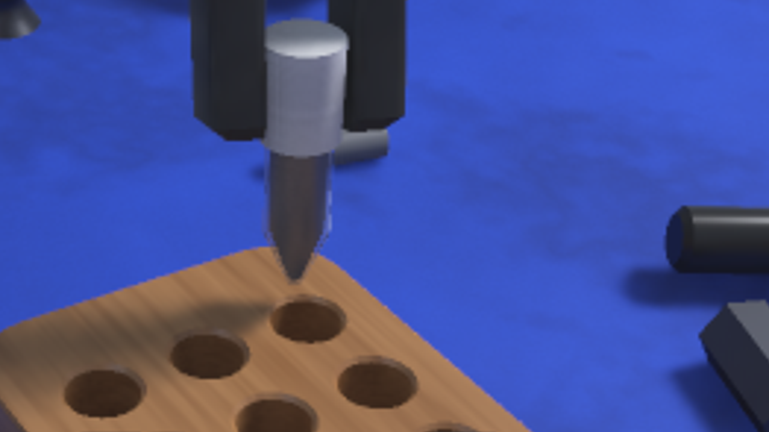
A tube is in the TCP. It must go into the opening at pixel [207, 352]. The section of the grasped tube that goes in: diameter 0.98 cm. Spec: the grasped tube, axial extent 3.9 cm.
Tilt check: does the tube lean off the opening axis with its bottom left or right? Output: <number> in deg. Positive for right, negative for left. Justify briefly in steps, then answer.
Bottom at (294, 280)
30 mm back along its center line: (301, 96)
If it were straight, that would be at (309, 99)
The difference has a component of 8.4 px left
At about 7.3 px/mm, that's 8.4 / 7.3 = 1.2 mm
Its tail end leans asin(1.2 / 30) = 2° that way, so its bottom points right
Final answer: +2
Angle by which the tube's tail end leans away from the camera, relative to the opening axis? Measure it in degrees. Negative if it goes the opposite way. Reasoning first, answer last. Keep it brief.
If it were straight, the tube would be seen about 56° from end-on
It's seen about 56° from end-on
Its tail end leans 56 - 56 = 0°
Final answer: 0
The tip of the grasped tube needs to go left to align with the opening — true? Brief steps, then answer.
Bottom at (294, 280), opening at (207, 352)
Gap along the axis ≈ 3.8 mm
Pushed straight in, it lands at (292, 301)
Its miss has a component of 80.7 px right
Scale that way ≈ 6.74 px/mm
Offset = 80.7 / 6.74 = 12.0 mm
Final answer: yes
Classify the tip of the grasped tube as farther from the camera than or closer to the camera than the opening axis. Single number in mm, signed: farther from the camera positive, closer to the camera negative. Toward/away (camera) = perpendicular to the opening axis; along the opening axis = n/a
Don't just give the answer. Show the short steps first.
Bottom at (294, 280), opening at (207, 352)
Gap along the axis ≈ 3.8 mm
Pushed straight in, it lands at (292, 301)
Its miss has a component of 57.0 px farther from the camera
Scale that way ≈ 4.02 px/mm
Offset = 57.0 / 4.02 = 14.2 mm
Final answer: +14.2
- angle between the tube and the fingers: 17°
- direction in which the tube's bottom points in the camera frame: [-0.02, 0.76, 0.65]
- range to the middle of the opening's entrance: 21.9 cm
